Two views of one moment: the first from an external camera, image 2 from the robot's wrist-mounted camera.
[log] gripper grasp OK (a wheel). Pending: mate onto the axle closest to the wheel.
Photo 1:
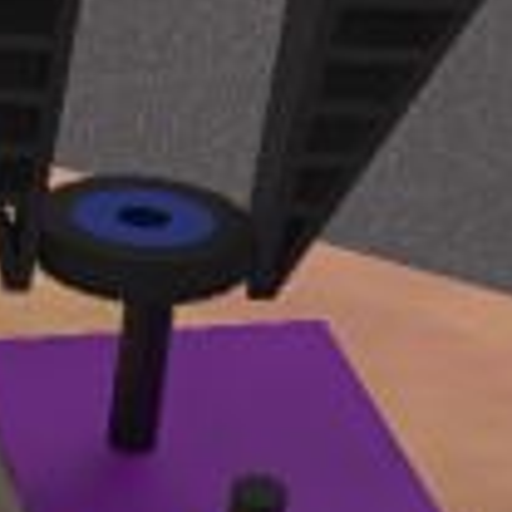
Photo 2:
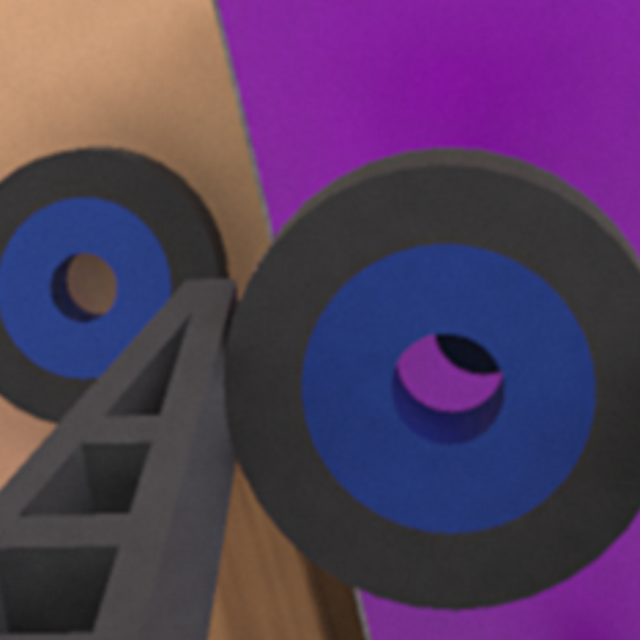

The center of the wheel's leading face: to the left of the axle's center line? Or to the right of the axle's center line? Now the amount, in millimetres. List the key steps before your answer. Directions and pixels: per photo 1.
Leading end at (139, 261), axle at (151, 289)
Gap along the axis ≈ 6.2 mm
Pushed straight on, it lands at (135, 289)
Its miss has a component of 15.7 px left
Scale that way ≈ 5.24 px/mm
Offset = 15.7 / 5.24 = 3.0 mm
So: left, 3.0 mm
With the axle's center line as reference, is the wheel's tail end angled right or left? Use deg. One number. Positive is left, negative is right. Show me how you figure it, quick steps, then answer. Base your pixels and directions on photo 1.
Leading end at (139, 261)
10 mm back along its center line: (144, 213)
If it were straight, that would be at (145, 216)
The difference has a component of 1.5 px left
At about 5.31 px/mm, that's 1.5 / 5.31 = 0.3 mm
Its tail end leans asin(0.3 / 10) = 2° that way, so its leading end points right
So: 2
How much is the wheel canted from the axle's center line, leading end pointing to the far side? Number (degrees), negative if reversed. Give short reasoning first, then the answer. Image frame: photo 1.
Leading end at (139, 261)
10 mm back along its center line: (144, 213)
If it were straight, that would be at (145, 216)
The difference has a component of 3.2 px to the far side
At about 2.62 px/mm, that's 3.2 / 2.62 = 1.2 mm
Its tail end leans asin(1.2 / 10) = 7° that way, so its leading end points to the near side
So: -7
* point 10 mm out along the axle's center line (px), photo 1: (157, 244)
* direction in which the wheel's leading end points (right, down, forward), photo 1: [-0.06, 0.89, 0.44]
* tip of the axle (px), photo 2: (482, 329)
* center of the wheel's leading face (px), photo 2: (451, 358)
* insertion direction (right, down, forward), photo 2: [0.05, -0.18, 0.98]
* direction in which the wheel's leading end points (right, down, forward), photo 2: [0.06, -0.05, 1.00]
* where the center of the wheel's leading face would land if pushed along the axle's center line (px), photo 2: (452, 331)
